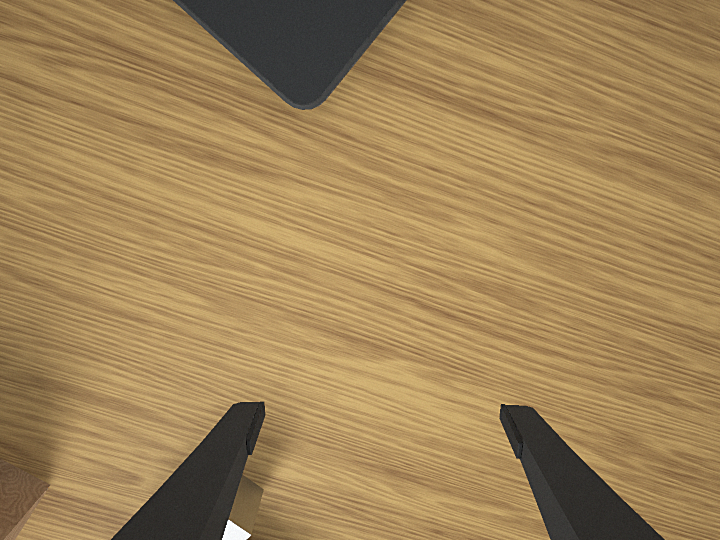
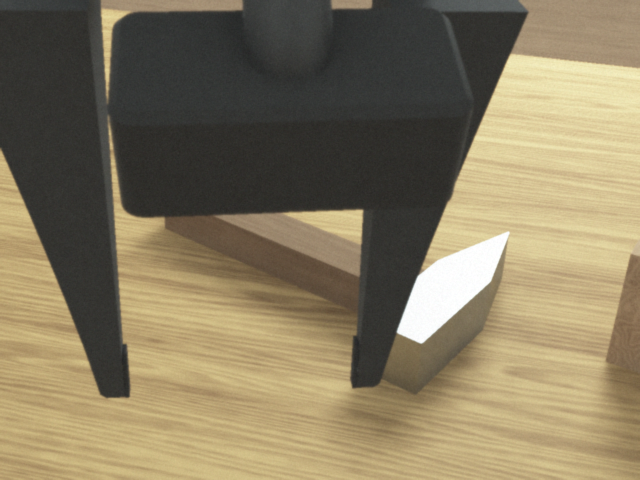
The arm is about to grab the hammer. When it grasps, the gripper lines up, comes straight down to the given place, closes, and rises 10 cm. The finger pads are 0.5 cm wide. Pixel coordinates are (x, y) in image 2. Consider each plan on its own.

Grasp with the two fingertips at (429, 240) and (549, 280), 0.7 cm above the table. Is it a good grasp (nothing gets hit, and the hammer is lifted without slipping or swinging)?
No

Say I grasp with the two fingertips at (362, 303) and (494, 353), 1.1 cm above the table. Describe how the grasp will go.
It's held firmly, and lifts cleanly.
